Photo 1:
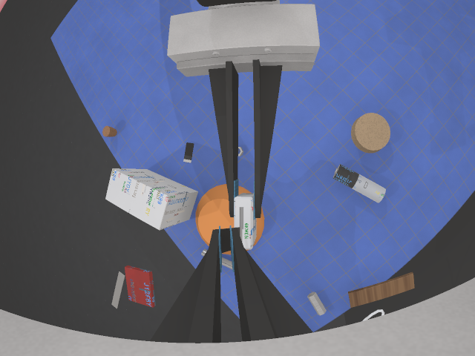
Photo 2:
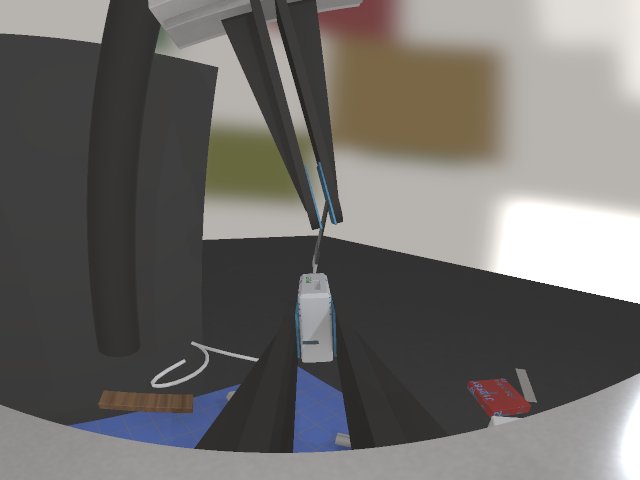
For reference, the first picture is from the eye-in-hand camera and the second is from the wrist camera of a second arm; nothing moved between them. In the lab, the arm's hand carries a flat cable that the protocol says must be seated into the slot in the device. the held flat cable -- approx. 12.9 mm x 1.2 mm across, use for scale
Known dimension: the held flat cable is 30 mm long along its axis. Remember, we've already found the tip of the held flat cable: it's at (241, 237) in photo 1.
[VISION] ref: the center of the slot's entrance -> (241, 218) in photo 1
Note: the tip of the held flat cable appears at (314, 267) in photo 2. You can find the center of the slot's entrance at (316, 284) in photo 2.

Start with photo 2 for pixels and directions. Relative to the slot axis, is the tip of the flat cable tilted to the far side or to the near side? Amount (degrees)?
Far side, 10 degrees
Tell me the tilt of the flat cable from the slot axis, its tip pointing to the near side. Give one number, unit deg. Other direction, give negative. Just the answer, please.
-10
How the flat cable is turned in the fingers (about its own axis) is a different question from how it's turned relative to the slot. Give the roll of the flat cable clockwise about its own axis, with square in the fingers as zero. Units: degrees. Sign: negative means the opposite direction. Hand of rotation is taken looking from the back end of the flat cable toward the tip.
5
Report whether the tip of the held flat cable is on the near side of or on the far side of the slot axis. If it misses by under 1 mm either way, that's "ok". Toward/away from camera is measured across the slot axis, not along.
Far side
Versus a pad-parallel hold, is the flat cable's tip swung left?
Yes
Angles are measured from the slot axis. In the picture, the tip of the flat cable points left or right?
left
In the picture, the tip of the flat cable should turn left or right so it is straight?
right
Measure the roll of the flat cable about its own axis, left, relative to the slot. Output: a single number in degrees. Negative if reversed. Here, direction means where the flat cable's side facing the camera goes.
-1
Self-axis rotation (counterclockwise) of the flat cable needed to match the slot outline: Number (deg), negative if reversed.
-1
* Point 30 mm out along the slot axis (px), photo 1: (233, 229)
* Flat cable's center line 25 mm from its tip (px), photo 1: (224, 240)
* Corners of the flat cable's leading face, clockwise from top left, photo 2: (312, 261), (315, 262), (315, 273), (313, 273)
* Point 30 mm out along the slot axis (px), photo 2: (313, 210)
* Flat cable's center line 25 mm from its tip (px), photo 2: (325, 211)
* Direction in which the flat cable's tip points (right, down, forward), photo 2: [-0.19, 0.94, 0.28]
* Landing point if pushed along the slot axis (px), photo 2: (314, 278)
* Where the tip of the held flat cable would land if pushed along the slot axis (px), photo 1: (242, 235)
